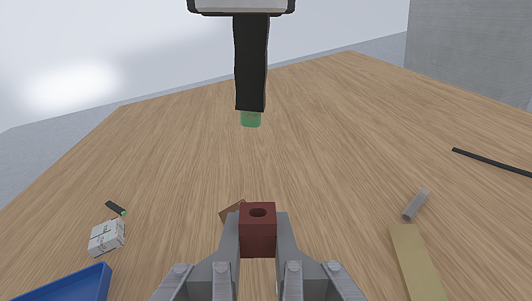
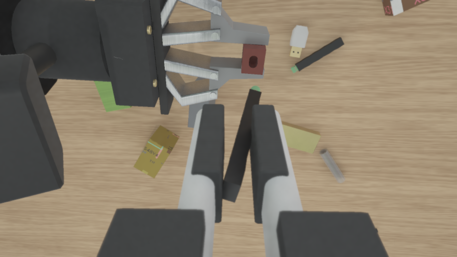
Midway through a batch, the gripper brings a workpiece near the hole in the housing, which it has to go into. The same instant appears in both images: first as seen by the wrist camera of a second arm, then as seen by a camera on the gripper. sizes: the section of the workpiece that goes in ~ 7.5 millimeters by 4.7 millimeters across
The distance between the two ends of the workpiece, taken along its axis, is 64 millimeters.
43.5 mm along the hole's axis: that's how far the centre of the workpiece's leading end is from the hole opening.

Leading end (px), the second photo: (254, 91)
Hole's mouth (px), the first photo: (257, 212)

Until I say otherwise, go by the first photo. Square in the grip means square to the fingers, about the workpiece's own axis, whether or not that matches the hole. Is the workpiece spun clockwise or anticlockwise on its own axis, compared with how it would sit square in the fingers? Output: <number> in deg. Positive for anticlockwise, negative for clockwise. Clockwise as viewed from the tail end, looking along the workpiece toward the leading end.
-12

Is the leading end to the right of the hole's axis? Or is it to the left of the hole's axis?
Left
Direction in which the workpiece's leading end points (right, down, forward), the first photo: [-0.04, 0.79, 0.61]
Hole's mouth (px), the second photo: (253, 61)

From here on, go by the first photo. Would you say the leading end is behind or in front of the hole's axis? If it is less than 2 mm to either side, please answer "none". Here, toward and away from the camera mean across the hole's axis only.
none
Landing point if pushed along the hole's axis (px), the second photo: (253, 58)

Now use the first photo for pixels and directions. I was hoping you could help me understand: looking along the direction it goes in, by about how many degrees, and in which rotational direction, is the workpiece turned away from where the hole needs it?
9° clockwise

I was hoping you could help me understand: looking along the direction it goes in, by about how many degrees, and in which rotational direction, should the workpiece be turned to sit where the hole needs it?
9° counterclockwise
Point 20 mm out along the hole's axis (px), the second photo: (253, 75)
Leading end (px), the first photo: (250, 124)
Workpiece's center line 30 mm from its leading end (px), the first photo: (251, 34)
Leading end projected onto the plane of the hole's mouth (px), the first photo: (252, 213)
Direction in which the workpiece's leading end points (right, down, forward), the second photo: [0.20, -0.60, 0.78]
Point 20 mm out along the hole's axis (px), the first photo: (257, 176)

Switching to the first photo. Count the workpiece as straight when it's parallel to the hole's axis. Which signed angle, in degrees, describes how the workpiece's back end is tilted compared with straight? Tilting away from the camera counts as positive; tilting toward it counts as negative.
-8°

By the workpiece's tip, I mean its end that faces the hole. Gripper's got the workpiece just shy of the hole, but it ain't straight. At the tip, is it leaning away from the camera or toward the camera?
Away
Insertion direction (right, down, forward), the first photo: [-0.01, 0.87, 0.49]
